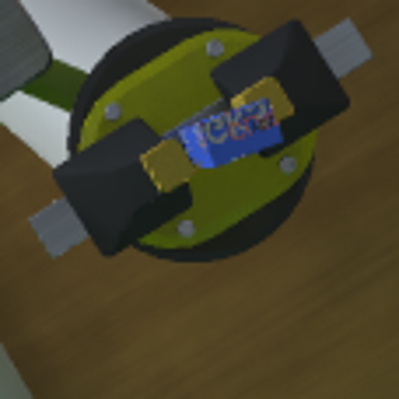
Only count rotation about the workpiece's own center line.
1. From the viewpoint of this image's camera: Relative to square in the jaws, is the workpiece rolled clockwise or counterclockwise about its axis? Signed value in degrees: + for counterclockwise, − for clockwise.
-11

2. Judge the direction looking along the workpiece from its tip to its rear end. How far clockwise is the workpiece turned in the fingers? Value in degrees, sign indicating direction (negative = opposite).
11

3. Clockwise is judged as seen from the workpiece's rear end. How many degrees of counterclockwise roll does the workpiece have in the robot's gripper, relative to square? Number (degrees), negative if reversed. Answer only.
11

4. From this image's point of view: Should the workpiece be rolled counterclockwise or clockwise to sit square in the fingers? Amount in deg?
counterclockwise, 11°
